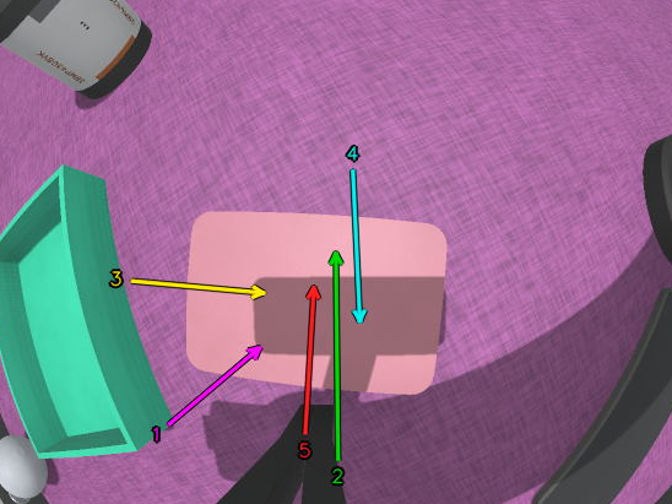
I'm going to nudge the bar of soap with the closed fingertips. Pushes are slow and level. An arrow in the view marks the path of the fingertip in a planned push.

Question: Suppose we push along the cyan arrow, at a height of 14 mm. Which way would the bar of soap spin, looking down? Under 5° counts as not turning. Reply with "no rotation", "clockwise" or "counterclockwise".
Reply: clockwise
